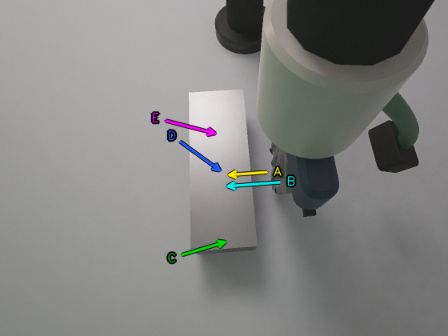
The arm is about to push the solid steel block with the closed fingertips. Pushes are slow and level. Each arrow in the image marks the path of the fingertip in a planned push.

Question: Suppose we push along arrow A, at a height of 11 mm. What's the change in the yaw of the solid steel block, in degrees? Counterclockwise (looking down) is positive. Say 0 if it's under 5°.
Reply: 0
